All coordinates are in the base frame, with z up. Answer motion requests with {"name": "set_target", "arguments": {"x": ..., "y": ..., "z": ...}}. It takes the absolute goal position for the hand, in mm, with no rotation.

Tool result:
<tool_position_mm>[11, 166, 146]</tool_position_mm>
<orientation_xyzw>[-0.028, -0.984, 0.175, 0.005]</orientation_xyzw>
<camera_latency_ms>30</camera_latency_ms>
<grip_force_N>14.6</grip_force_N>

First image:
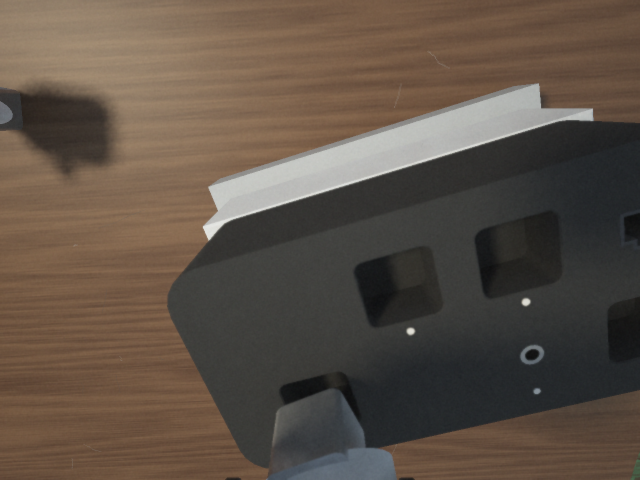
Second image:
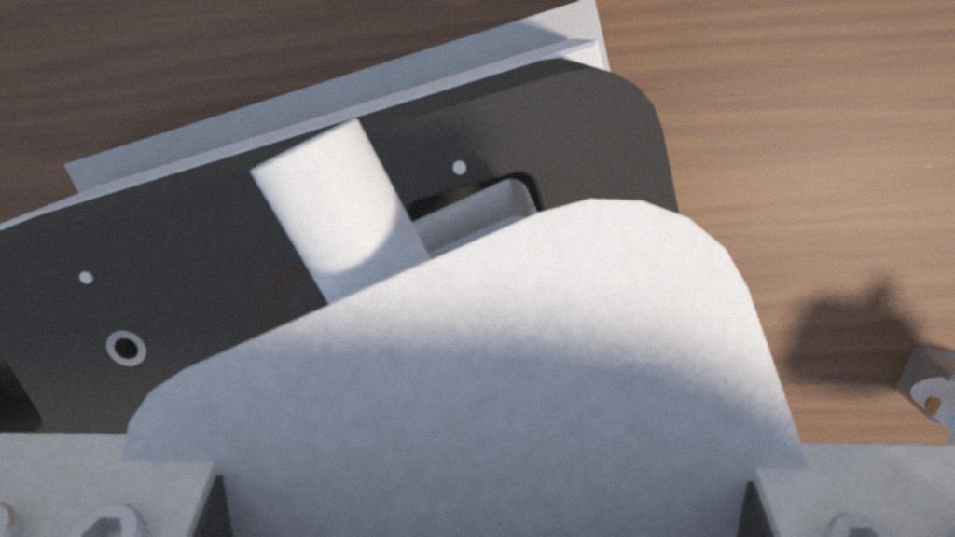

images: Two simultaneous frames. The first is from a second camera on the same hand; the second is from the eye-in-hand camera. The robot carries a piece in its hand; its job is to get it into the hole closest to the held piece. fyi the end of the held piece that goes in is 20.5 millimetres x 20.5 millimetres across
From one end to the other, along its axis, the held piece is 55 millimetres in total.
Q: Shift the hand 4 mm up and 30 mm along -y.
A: {"name": "set_target", "arguments": {"x": 11, "y": 136, "z": 150}}
